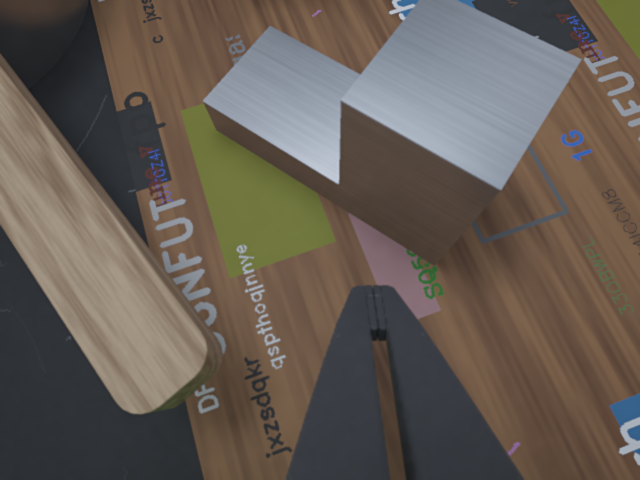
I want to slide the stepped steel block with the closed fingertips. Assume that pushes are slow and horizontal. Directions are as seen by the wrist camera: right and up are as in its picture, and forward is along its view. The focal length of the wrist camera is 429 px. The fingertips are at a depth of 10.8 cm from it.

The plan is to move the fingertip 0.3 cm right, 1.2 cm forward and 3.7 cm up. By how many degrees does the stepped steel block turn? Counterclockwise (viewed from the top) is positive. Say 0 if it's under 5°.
0
